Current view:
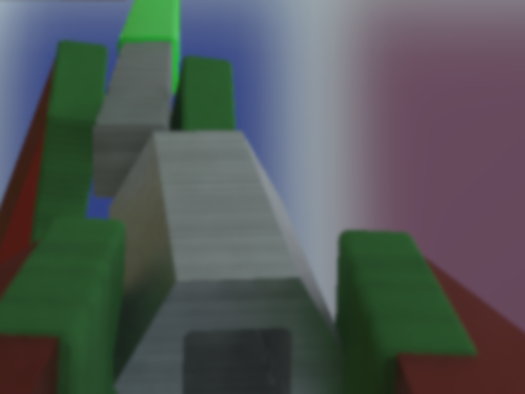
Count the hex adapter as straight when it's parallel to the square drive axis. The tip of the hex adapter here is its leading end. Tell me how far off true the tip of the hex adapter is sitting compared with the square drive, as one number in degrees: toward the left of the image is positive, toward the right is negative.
4°
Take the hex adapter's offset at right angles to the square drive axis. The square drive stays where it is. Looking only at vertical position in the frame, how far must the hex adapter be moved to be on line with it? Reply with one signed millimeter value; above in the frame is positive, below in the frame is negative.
+5.0 mm
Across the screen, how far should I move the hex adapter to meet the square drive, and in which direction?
8.6 mm to the left
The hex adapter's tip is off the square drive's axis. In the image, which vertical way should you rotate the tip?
Down
